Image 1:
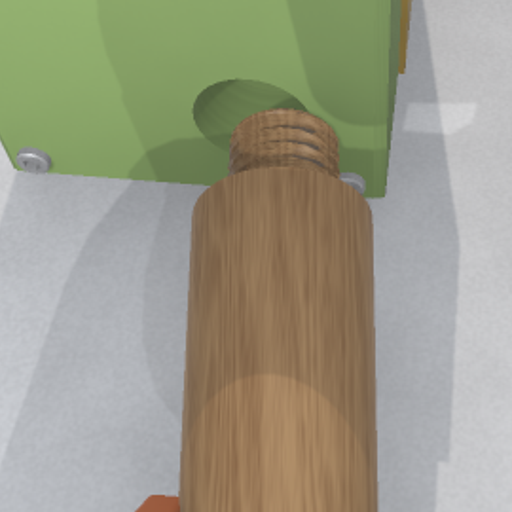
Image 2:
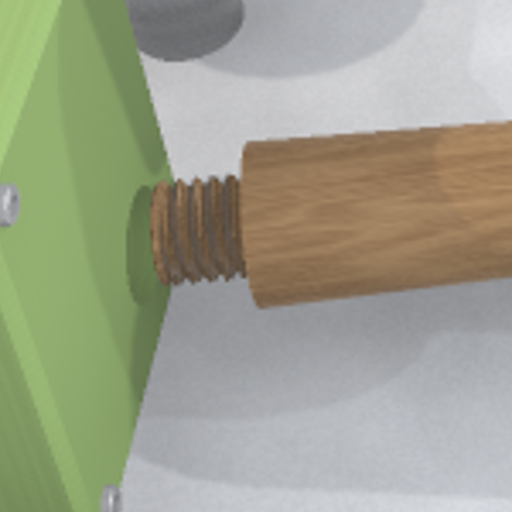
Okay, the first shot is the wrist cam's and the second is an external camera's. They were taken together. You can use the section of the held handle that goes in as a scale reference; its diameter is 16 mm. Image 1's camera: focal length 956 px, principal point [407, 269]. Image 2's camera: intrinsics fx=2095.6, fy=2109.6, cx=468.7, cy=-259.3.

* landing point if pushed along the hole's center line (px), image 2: [153, 234]
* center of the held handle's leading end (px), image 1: [284, 142]
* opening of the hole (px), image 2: [143, 245]
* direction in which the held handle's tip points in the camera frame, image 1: [-0.06, -0.84, 0.53]
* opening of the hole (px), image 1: [253, 121]
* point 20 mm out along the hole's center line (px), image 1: [229, 236]

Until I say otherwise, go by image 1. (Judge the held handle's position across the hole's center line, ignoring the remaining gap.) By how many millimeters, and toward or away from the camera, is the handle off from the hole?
1.7 mm away from the camera.

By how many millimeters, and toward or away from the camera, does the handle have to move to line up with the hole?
1.7 mm toward the camera.
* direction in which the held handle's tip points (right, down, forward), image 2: [-0.99, 0.11, 0.03]

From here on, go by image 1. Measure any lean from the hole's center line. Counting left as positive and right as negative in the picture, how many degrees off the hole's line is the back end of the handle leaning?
-7°

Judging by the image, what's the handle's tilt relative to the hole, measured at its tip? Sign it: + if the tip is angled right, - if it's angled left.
-7°
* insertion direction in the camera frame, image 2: [-0.99, 0.04, 0.14]
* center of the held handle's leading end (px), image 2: [160, 234]
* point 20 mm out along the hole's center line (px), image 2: [275, 244]
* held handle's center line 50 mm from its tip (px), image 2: [490, 200]
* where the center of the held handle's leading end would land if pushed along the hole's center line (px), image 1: [285, 136]
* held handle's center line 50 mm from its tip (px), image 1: [279, 472]

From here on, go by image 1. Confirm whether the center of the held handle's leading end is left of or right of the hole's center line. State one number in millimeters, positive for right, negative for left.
4.9

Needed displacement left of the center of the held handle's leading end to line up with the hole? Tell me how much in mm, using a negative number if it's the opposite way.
4.9

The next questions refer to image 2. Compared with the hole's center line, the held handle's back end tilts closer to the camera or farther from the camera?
farther

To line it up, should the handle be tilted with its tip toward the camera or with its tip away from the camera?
Tilt it 5° with its tip away from the camera.
